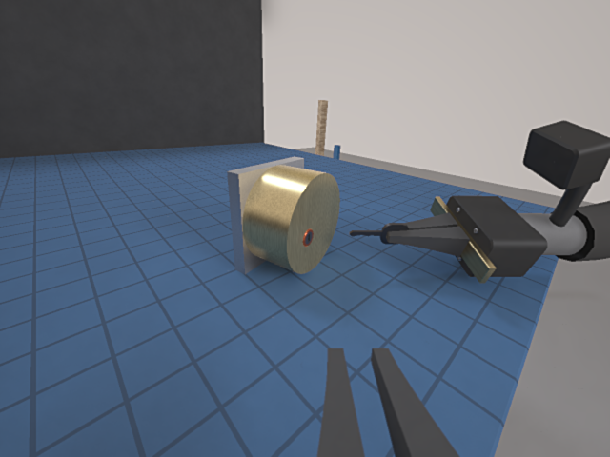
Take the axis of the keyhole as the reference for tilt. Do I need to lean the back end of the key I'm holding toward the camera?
Yes.
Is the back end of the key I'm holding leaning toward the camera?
No.
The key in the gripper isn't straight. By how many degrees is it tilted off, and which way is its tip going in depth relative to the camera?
30°, tip toward the camera
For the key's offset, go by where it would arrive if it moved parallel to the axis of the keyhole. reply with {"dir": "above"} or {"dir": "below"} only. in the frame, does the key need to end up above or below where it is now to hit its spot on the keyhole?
{"dir": "below"}
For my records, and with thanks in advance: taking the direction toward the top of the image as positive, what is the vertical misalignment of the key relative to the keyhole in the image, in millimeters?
+16 mm
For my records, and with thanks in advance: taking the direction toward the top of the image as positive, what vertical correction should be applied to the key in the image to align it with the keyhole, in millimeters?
-16 mm
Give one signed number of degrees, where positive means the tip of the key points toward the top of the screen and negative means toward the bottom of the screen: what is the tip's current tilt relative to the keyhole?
-17
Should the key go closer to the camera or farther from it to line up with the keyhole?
Closer
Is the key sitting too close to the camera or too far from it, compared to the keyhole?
Too far
